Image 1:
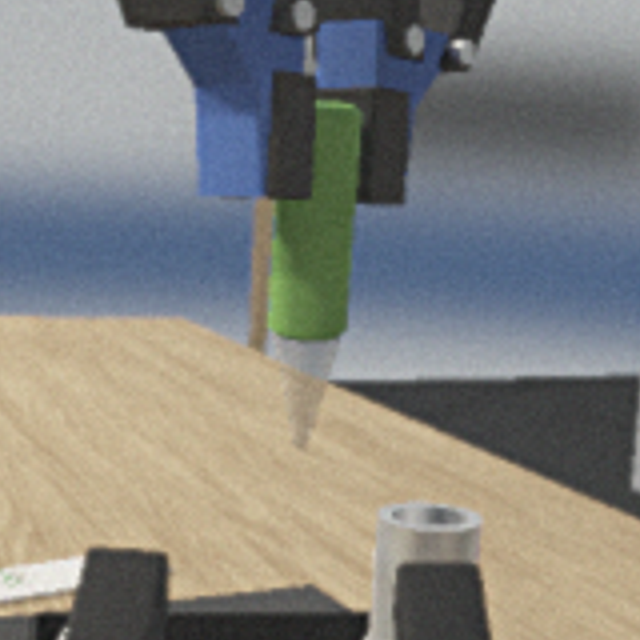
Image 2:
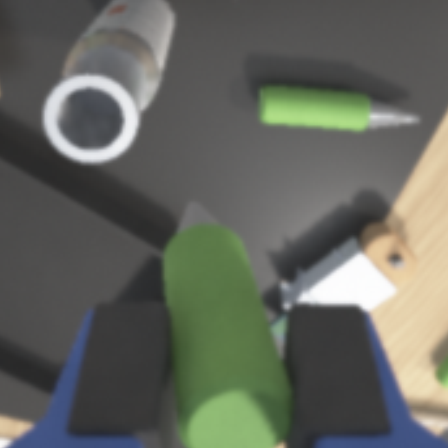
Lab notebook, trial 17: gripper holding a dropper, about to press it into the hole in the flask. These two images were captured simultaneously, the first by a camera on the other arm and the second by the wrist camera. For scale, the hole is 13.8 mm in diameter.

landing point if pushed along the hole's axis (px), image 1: (296, 519)
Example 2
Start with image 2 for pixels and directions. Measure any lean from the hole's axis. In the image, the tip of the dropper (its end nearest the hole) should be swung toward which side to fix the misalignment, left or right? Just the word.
right
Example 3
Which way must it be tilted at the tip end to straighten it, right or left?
right
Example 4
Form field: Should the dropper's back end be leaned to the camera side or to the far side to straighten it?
The back end should be leaned 7° to the far side.
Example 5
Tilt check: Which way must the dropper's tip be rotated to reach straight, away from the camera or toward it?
The tip must be rotated 7° toward the camera.
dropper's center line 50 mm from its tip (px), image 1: (318, 154)
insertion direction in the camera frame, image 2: [-0.03, -0.69, 0.73]
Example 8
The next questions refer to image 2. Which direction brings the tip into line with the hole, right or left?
left
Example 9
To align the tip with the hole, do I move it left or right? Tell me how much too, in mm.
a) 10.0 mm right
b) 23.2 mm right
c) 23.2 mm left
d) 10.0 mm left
c
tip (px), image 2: (193, 206)
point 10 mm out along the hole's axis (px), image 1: (434, 461)
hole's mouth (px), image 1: (430, 516)
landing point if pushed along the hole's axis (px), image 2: (194, 176)
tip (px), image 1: (300, 447)
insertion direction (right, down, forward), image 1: [-0.05, 0.99, 0.12]
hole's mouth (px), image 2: (90, 119)
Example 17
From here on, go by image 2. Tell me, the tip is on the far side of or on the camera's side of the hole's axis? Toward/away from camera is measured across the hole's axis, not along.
far side
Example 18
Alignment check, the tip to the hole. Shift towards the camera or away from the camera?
towards
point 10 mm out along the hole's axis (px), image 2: (80, 139)
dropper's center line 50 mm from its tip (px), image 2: (229, 380)
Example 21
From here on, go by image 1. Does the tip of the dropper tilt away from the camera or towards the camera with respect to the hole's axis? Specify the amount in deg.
away, 8 deg
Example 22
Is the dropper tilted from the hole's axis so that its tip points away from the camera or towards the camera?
away
